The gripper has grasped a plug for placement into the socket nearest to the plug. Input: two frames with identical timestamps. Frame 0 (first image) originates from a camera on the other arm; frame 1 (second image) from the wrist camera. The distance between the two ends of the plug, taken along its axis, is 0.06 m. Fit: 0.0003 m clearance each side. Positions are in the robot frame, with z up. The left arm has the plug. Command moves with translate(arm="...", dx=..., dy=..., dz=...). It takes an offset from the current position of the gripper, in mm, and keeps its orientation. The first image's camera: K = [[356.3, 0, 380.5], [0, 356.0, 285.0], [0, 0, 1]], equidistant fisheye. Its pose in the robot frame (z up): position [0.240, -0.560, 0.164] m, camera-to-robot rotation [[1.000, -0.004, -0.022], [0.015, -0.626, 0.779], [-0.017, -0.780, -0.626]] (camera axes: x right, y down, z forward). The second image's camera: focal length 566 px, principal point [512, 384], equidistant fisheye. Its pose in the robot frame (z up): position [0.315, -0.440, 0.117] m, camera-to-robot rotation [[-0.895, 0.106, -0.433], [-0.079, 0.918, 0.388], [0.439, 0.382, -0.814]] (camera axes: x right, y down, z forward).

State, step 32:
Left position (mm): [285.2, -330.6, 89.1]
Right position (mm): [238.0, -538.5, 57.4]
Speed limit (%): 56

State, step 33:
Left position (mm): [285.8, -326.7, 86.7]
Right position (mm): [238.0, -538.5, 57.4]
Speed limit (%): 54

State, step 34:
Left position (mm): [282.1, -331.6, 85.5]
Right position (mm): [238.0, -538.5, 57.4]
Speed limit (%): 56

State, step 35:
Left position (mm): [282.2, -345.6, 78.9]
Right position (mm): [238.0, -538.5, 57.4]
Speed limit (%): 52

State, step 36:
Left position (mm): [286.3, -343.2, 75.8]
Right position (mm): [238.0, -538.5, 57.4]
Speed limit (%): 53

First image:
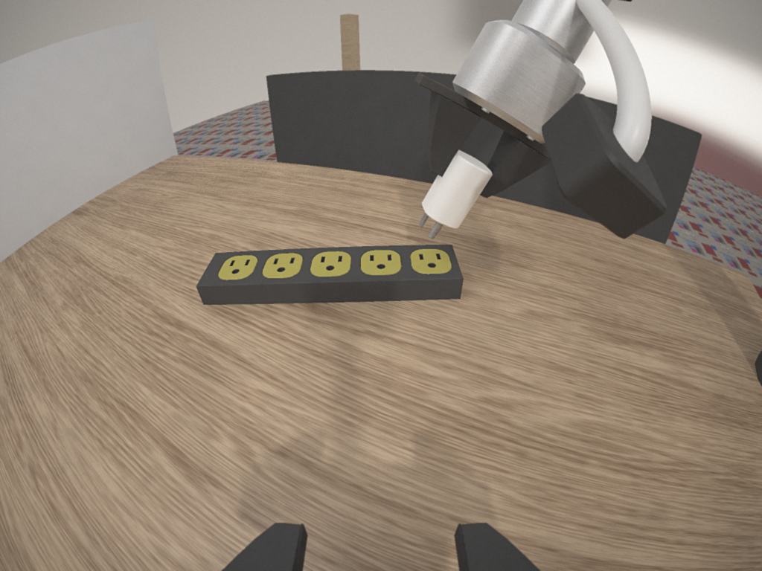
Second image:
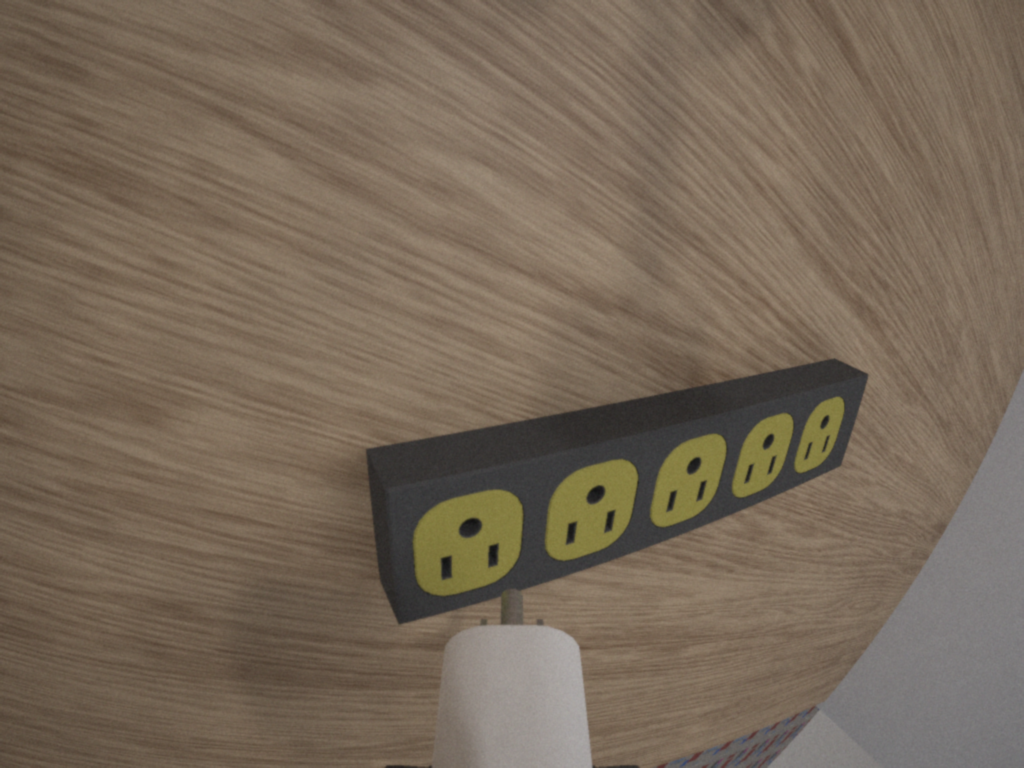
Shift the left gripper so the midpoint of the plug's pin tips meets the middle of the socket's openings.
translate(arm="left", dx=2.0, dy=-4.7, dz=-20.1)
